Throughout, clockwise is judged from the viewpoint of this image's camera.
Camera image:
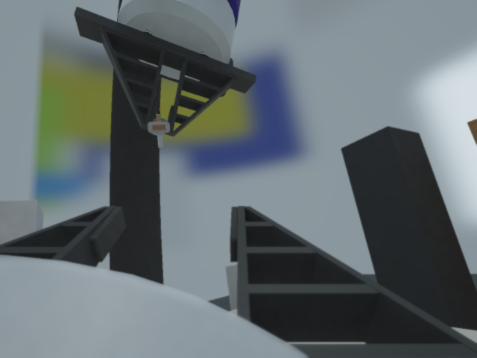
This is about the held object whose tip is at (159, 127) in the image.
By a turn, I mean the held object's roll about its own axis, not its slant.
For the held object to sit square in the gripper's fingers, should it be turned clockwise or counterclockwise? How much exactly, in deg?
16.8° clockwise

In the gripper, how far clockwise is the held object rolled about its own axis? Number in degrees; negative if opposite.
-16.8
